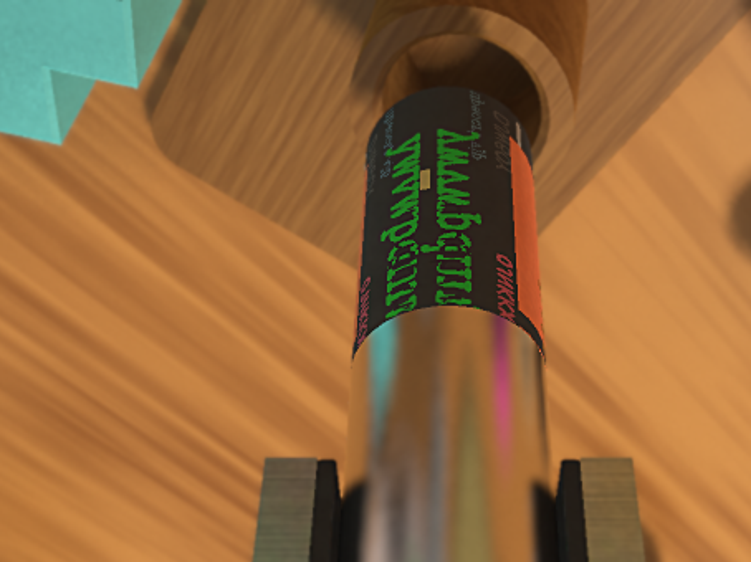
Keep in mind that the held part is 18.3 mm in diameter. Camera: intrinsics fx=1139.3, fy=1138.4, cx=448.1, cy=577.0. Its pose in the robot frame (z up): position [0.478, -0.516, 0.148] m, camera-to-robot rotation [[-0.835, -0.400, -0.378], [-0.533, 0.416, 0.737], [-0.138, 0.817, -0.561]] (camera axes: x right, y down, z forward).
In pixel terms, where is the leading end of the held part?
[448, 161]
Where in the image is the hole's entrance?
[460, 116]
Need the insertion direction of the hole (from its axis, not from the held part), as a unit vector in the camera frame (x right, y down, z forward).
[0.14, -0.82, 0.56]
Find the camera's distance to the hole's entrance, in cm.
14.7 cm
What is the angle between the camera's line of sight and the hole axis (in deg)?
34°
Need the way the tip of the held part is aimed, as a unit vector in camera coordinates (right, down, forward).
[0.00, -0.82, 0.57]
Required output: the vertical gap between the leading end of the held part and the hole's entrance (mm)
13.7 mm
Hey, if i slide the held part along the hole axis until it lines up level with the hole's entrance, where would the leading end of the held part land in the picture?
[464, 89]
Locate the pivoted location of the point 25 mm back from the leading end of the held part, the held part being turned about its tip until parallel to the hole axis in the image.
[413, 317]
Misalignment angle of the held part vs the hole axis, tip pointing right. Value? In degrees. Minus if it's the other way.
-8
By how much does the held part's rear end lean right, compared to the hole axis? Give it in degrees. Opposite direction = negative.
8
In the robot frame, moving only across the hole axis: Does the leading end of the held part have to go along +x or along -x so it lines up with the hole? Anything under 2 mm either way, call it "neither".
neither
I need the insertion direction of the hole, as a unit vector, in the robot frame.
[0.00, 0.00, -1.00]
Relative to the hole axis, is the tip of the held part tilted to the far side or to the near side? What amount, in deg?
far side, 2°
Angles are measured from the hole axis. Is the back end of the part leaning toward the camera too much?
Yes
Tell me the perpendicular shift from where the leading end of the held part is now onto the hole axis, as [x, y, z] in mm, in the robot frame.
[-1.5, 3.3, 0.0]
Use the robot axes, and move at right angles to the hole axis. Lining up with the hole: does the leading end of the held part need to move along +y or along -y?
+y
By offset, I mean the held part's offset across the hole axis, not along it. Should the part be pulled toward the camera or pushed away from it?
pushed
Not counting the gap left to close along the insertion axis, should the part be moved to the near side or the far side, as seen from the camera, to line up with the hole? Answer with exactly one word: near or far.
far
